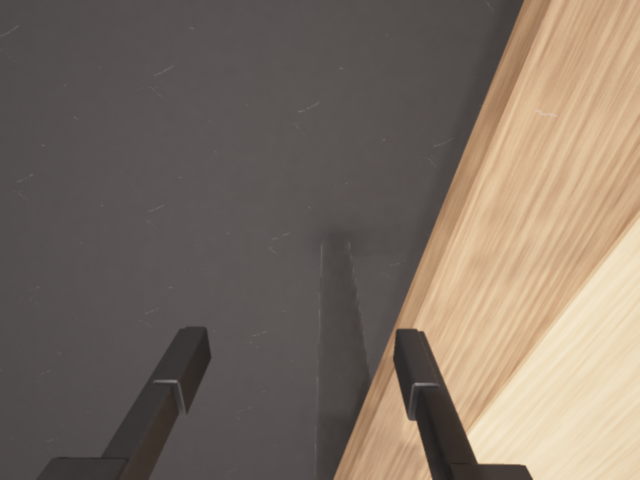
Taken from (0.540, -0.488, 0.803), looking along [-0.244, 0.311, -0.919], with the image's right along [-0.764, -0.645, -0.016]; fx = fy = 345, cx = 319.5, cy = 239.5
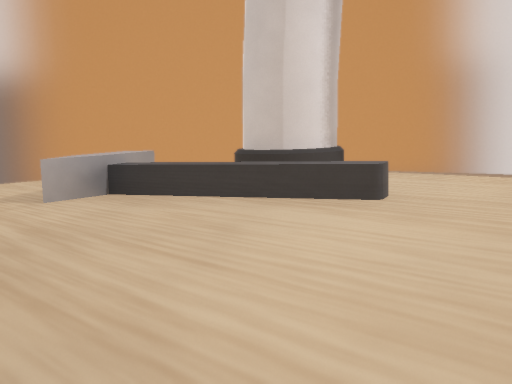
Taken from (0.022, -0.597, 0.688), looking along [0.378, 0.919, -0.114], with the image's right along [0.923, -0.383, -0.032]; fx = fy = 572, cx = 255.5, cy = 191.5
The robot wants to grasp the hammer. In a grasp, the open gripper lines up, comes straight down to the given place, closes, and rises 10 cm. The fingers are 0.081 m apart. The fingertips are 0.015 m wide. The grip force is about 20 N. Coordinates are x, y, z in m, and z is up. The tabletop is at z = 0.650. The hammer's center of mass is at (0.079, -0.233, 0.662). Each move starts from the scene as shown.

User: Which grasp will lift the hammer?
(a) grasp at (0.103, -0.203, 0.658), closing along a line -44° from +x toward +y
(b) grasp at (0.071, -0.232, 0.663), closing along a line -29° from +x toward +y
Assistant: (a)

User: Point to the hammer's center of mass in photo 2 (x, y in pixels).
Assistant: (118, 173)

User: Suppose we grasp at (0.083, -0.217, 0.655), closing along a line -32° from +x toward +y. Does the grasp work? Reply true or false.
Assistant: true

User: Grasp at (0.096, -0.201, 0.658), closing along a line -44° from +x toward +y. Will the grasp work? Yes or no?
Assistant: Yes

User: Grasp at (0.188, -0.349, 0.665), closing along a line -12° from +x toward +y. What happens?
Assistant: It slips out as the fingers close.

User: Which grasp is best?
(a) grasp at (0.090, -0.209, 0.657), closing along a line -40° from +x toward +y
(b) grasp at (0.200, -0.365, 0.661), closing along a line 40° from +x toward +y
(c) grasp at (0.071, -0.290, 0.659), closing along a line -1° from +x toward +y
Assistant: (a)

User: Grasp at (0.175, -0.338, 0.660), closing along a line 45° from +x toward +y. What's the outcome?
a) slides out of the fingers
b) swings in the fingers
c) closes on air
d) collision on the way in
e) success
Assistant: b
